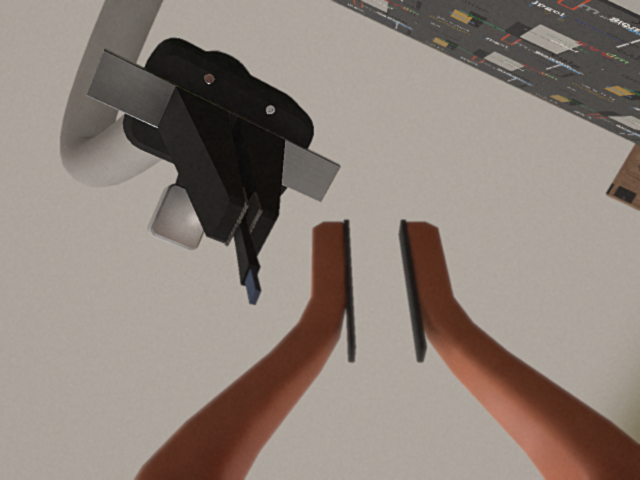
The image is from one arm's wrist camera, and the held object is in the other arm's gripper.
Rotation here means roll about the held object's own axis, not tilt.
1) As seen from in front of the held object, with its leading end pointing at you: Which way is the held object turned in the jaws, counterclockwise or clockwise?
counterclockwise
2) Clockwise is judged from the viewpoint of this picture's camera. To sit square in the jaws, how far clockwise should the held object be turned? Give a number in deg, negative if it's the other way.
6
